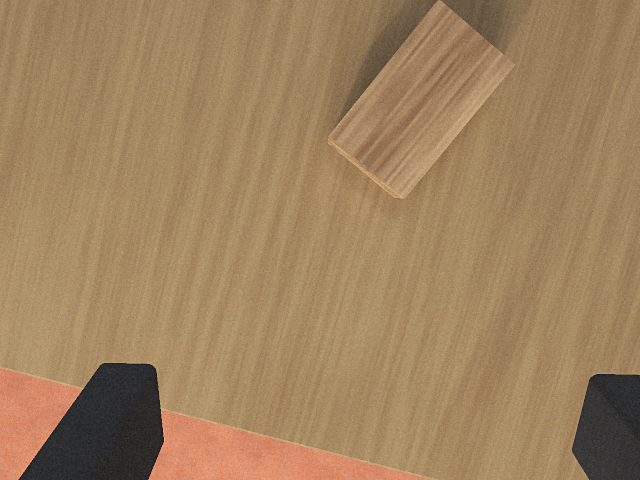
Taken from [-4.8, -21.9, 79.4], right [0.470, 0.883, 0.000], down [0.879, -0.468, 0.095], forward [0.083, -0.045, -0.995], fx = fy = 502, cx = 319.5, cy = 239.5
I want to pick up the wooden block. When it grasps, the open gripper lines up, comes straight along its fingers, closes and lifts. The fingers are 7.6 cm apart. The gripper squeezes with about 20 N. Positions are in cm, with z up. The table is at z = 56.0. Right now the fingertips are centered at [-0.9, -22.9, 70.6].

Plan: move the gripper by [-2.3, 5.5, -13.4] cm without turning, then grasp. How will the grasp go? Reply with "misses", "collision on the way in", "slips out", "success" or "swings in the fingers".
slips out

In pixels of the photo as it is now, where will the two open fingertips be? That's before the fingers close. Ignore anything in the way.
[341, 174] and [514, 178]
